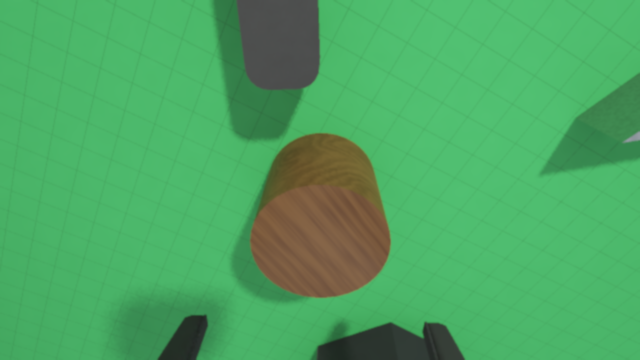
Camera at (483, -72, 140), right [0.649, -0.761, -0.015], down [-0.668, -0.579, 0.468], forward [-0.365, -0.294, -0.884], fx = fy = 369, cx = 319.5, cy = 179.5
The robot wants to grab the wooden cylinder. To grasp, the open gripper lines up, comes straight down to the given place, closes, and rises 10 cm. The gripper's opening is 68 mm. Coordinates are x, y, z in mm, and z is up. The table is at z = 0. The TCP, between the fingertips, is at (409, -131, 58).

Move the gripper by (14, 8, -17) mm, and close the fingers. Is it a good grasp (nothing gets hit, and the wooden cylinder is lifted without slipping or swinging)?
Yes

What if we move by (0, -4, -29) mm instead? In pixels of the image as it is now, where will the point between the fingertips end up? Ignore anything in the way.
(324, 266)

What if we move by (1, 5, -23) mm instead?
(308, 263)

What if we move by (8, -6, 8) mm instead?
(347, 340)

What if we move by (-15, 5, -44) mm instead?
(287, 252)

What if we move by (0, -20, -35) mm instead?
(355, 277)

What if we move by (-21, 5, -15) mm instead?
(267, 312)

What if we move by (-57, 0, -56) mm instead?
(245, 292)
